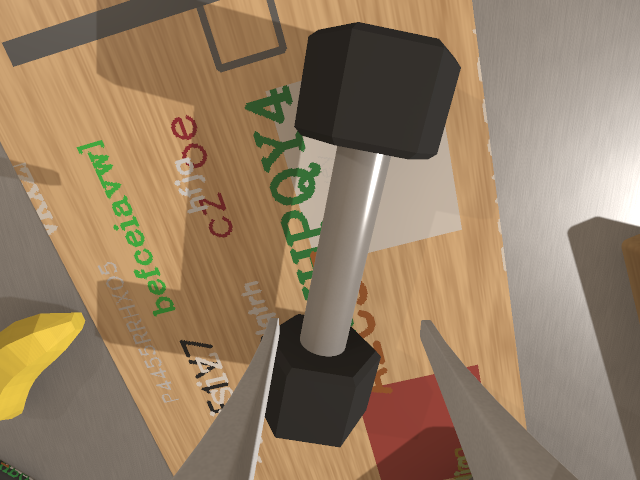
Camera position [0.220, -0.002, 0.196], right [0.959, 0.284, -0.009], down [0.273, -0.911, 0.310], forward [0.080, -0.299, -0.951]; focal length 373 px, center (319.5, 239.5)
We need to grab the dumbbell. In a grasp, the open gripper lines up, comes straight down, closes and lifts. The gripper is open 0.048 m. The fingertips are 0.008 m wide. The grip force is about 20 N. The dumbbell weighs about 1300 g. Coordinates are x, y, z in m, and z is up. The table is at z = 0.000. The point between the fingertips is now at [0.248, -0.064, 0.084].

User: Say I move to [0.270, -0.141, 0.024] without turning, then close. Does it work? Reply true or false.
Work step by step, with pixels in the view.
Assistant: Open fingertips: [294, 395] and [379, 396]
Their height above the table: 0.024 m
Way in: a finger hits the dumbbell at [288, 436].
Answer: false
